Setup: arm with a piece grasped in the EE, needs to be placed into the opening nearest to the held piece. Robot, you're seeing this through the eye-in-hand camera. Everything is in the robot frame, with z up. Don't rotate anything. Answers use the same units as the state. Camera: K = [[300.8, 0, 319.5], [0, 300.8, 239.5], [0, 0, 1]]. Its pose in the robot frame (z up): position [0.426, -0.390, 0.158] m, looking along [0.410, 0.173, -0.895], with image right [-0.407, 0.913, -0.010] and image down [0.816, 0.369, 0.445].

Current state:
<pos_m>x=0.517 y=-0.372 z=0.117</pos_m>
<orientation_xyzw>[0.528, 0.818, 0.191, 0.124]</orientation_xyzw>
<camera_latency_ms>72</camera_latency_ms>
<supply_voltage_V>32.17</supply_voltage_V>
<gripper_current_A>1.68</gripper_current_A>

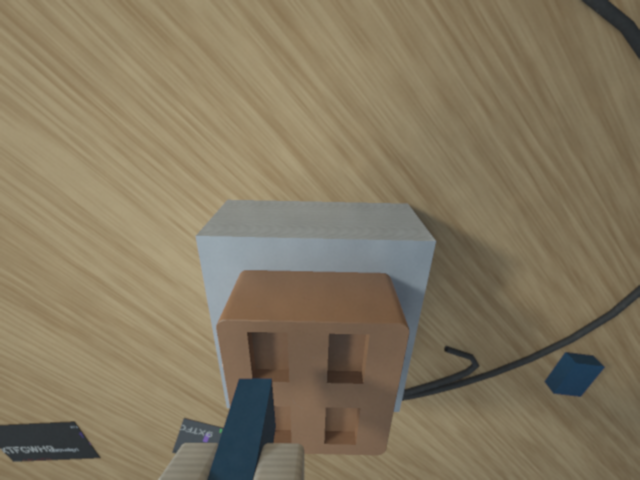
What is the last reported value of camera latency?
72 ms

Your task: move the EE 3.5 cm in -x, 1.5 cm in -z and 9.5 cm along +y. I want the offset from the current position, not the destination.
x=-0.035 y=0.095 z=-0.015
